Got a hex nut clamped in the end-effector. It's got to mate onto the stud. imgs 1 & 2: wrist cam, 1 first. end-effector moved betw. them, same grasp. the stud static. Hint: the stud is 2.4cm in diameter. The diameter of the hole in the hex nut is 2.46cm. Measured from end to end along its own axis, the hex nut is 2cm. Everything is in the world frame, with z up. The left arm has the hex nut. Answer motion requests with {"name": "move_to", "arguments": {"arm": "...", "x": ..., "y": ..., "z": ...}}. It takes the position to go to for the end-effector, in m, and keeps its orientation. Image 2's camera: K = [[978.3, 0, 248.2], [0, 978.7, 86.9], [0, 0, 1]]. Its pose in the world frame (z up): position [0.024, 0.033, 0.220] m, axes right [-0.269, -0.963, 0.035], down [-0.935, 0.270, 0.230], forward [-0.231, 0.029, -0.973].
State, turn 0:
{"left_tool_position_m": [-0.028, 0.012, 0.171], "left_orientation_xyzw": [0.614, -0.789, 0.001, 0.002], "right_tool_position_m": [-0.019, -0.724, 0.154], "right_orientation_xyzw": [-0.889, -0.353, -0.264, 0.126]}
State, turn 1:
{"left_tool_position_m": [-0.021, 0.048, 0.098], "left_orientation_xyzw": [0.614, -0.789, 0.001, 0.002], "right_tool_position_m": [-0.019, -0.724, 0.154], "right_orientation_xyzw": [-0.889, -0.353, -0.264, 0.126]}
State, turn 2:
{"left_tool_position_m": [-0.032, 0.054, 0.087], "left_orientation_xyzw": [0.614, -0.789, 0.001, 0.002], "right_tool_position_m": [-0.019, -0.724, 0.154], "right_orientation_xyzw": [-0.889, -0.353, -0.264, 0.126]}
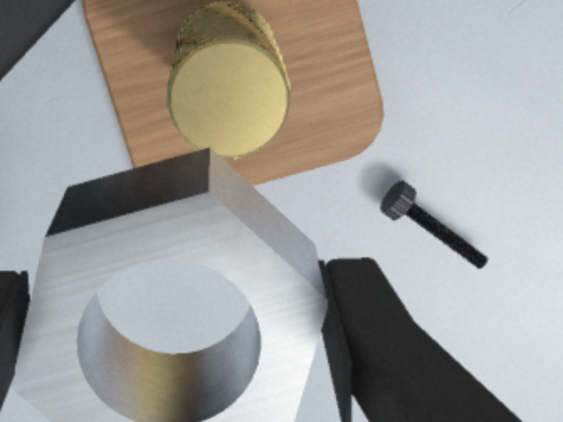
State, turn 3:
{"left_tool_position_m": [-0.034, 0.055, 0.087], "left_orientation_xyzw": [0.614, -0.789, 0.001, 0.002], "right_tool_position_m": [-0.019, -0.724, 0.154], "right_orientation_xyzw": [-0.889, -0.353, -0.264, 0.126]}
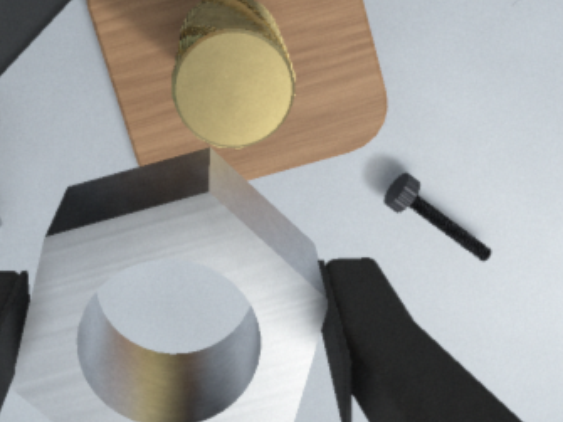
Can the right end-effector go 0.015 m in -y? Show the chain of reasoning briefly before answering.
Now at [-0.019, -0.724, 0.154]
Move by [0.000, -0.015, 0.000]
x: -0.019 + 0.000 = -0.019
y: -0.724 - 0.015 = -0.739
z: 0.154 + 0.000 = 0.154
Answer: {"name": "move_to", "arguments": {"arm": "right", "x": -0.019, "y": -0.739, "z": 0.154}}
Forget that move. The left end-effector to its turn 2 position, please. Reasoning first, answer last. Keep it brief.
Now at [-0.034, 0.055, 0.087]
Move by [0.002, -0.001, 0.000]
x: -0.034 + 0.002 = -0.032
y: 0.055 - 0.001 = 0.054
z: 0.087 + 0.000 = 0.087
Answer: {"name": "move_to", "arguments": {"arm": "left", "x": -0.032, "y": 0.054, "z": 0.087}}
